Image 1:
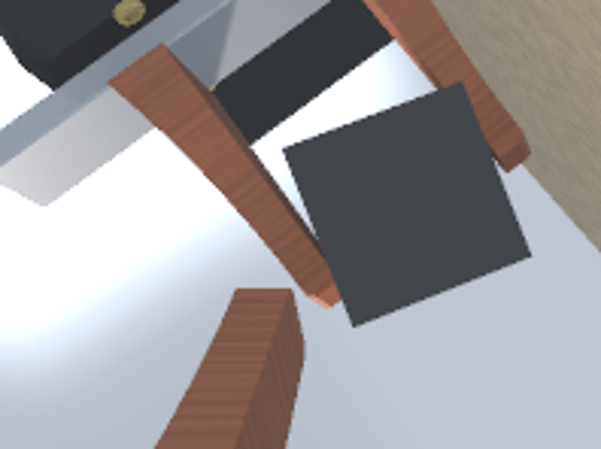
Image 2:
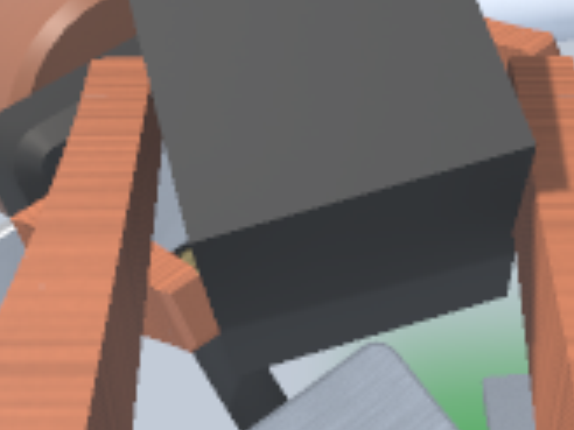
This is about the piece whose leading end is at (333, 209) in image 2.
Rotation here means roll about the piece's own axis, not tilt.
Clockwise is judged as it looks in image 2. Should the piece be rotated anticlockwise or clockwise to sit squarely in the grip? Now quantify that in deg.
Clockwise, 16°
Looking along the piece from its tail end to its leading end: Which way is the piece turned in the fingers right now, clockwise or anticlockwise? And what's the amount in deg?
Anticlockwise, 16°
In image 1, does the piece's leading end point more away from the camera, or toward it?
Toward
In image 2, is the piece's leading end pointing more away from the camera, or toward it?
Away
